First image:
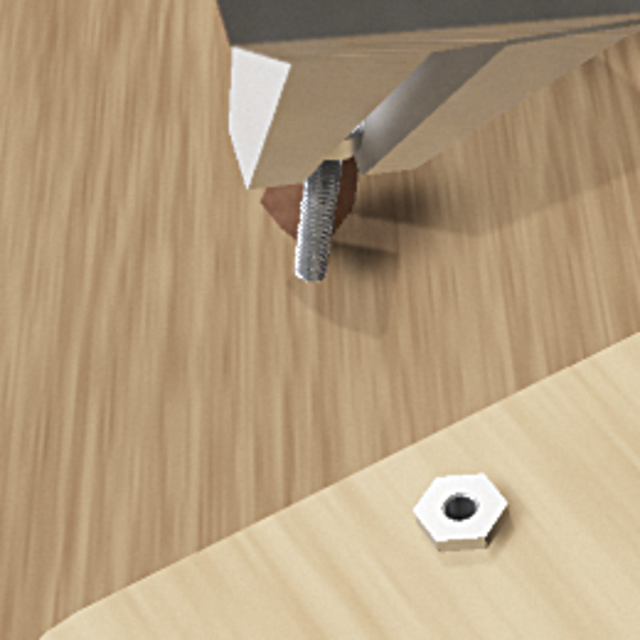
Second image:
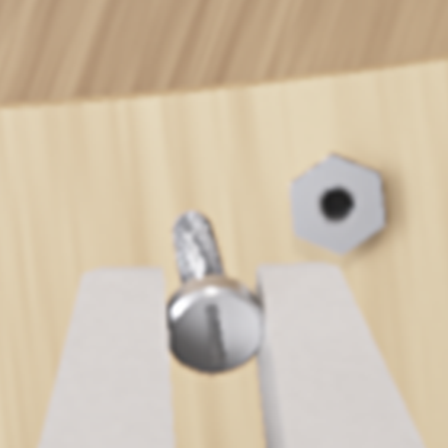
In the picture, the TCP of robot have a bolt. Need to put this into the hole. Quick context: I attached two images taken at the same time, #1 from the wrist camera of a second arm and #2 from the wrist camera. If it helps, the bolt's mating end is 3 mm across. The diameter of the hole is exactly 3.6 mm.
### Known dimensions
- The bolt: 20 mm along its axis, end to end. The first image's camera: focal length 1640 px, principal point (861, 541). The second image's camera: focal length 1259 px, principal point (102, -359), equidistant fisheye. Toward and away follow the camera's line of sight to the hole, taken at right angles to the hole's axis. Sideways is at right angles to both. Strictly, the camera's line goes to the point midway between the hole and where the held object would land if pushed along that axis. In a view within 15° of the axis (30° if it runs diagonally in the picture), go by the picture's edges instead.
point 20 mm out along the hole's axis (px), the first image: (433, 387)
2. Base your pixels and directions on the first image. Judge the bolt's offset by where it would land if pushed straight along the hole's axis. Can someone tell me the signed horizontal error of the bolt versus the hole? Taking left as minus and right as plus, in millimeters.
-8.6 mm
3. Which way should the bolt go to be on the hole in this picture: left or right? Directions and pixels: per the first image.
right
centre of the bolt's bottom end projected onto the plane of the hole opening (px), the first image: (380, 512)
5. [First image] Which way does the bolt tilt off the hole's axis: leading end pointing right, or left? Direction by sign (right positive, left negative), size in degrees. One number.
-16
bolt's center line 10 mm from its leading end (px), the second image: (202, 276)
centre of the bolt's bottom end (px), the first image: (310, 271)
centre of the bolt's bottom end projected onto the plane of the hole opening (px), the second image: (256, 169)
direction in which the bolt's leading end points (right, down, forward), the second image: [0.00, 0.14, 0.99]
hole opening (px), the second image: (336, 205)
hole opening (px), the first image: (460, 506)
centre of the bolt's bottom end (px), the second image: (191, 229)
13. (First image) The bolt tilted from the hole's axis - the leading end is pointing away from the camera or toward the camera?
away
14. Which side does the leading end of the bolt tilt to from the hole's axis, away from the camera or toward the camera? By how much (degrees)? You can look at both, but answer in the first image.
away, 6 degrees
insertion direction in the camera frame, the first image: [-0.06, 0.60, 0.80]
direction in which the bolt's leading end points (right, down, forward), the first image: [-0.34, 0.56, 0.76]
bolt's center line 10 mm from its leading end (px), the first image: (320, 195)
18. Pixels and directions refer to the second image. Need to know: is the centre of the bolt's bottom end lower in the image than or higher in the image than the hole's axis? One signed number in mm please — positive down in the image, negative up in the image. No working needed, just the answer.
-3.8
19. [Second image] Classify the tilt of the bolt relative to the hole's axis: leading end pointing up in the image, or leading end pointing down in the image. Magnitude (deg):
up, 9 degrees
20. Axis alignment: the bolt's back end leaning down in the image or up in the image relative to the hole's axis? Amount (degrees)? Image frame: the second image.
down, 9 degrees
